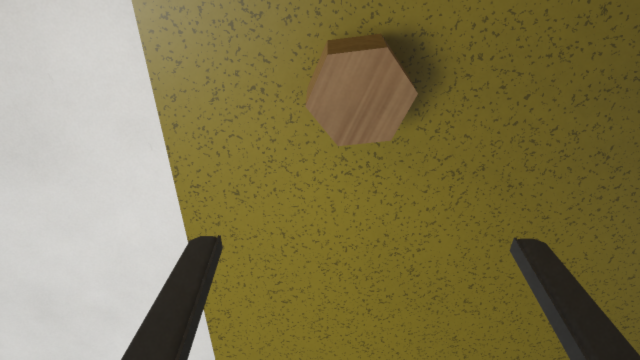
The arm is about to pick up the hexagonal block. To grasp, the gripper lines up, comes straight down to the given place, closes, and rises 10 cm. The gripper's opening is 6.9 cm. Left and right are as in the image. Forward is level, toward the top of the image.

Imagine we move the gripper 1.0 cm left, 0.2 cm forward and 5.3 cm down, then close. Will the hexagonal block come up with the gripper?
No

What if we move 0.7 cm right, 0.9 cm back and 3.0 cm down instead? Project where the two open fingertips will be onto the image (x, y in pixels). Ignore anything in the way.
(267, 199) and (489, 201)
